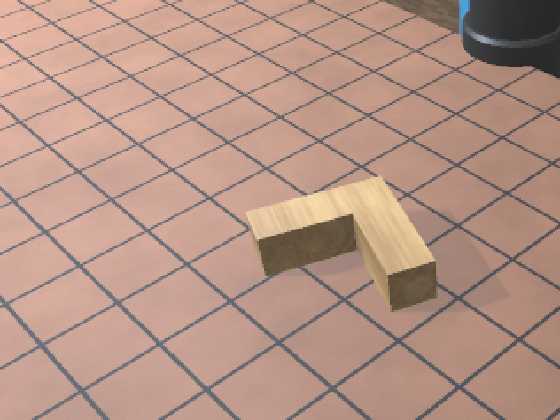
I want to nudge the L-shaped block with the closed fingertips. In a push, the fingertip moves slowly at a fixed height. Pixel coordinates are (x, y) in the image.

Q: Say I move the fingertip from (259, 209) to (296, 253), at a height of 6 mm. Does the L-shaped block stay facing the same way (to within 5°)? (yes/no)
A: no
